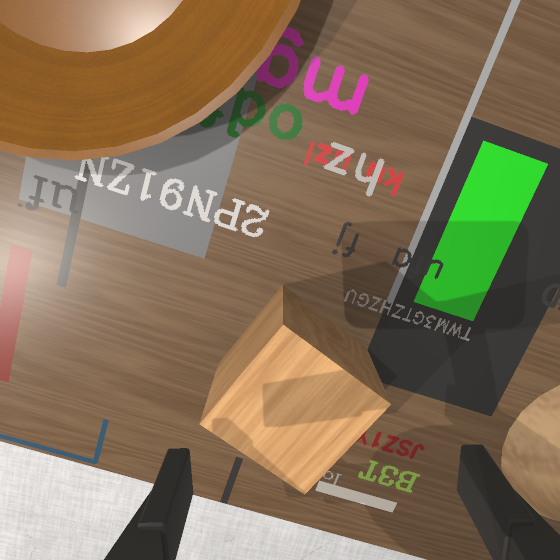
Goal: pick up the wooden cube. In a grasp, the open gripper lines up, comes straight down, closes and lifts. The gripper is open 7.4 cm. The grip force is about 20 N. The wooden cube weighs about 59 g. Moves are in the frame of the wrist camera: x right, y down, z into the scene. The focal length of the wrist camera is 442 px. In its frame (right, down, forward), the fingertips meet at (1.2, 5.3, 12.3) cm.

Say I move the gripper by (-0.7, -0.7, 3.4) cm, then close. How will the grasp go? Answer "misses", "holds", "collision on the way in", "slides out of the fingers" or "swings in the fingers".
holds

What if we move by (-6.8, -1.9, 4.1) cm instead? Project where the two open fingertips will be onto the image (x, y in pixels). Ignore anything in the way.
(31, 373) and (230, 370)

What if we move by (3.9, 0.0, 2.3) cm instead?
(323, 440) and (547, 437)

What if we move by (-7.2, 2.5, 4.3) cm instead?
(22, 487) and (218, 484)
